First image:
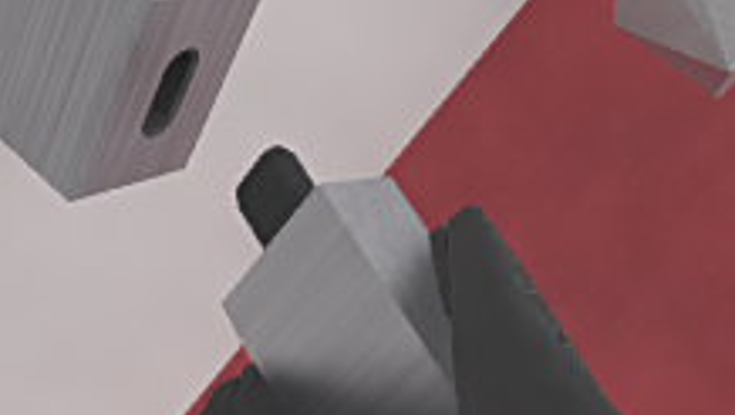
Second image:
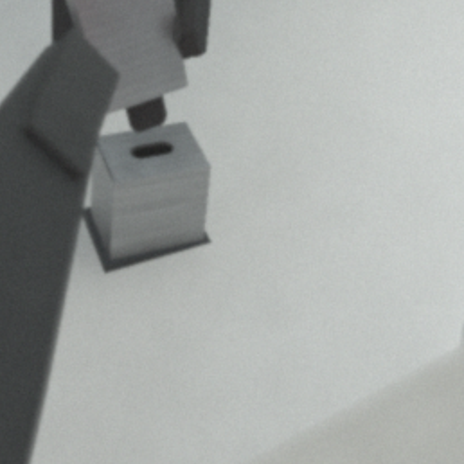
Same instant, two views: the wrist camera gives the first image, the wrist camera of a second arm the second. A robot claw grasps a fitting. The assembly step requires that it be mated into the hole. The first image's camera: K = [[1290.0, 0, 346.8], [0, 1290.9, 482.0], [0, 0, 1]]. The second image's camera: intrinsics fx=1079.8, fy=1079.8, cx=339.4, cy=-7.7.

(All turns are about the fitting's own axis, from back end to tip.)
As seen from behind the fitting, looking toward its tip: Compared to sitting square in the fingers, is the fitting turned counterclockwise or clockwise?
Counterclockwise

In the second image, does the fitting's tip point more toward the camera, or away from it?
Away
